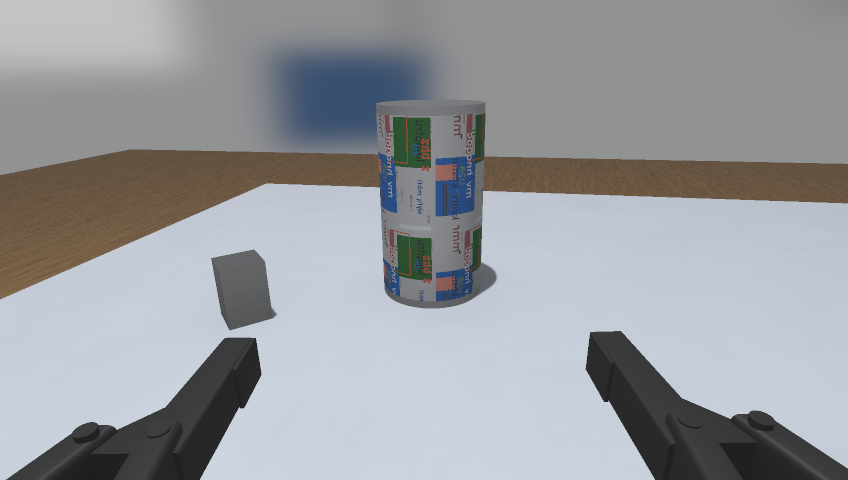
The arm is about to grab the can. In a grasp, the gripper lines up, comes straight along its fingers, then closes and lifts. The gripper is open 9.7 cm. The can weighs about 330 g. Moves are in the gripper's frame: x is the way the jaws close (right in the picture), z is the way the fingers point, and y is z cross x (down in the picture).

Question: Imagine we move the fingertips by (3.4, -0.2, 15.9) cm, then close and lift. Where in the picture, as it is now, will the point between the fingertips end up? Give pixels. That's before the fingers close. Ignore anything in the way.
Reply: (475, 203)

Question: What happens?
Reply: A finger hits the can on the way in.

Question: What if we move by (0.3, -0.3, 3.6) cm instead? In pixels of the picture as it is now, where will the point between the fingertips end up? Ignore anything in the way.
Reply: (431, 290)

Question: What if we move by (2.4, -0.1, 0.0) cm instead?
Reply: (505, 350)

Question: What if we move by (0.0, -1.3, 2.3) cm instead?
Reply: (422, 280)

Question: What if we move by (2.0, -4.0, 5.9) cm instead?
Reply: (473, 176)

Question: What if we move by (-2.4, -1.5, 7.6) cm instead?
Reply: (367, 227)

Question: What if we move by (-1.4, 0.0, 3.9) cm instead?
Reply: (385, 295)

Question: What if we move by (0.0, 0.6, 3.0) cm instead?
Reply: (423, 321)

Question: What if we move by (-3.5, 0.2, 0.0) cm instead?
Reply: (305, 360)
